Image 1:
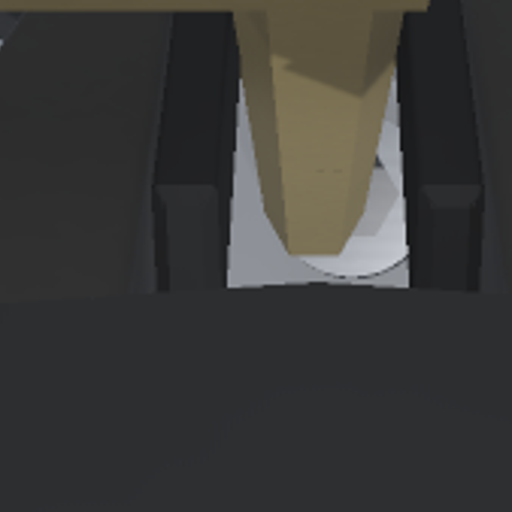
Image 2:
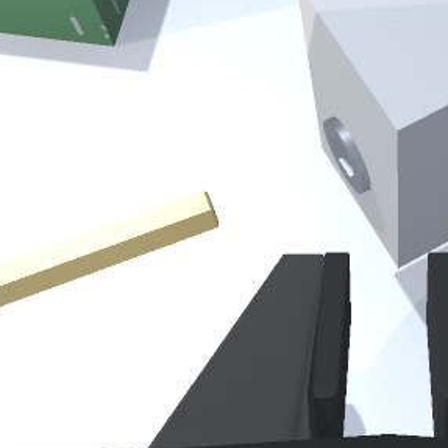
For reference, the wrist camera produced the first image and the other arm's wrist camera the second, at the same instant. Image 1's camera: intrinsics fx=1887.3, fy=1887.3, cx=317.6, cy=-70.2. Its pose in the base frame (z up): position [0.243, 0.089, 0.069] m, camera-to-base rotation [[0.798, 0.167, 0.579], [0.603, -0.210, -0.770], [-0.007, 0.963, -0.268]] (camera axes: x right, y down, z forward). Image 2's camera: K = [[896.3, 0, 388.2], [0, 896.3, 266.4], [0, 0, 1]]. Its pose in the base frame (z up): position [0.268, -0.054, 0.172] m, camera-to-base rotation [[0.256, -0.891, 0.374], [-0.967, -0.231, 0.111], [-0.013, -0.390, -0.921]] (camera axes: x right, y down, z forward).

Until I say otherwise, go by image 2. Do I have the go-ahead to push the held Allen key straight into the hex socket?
No. Tilt the held Allen key's rear end 6.8 degrees toward the bottom of the picture and 4.3 degrees toward the viewer, pivoting on its tip. Shift the held Allen key 2.0 mm toward the bottom of the picture and 3.6 mm away from the viewer. Then guide it straight in.
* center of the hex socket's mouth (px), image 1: (351, 194)
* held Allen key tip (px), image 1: (314, 212)
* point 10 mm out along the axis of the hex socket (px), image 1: (335, 176)
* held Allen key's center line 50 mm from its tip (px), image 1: (317, 50)
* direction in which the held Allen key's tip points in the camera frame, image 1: [0.00, 0.28, 0.96]
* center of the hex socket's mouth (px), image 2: (342, 157)
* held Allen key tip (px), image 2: (213, 208)
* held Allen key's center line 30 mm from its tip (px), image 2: (14, 280)
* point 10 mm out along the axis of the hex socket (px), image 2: (286, 186)
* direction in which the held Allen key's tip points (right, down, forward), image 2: [0.93, -0.35, 0.13]
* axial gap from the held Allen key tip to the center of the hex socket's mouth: 21.6 mm
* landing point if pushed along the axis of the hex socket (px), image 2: (341, 144)
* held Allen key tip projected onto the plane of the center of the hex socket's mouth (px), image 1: (352, 247)
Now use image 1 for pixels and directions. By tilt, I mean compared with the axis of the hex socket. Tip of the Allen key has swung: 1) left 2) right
1
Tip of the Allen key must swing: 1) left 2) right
2
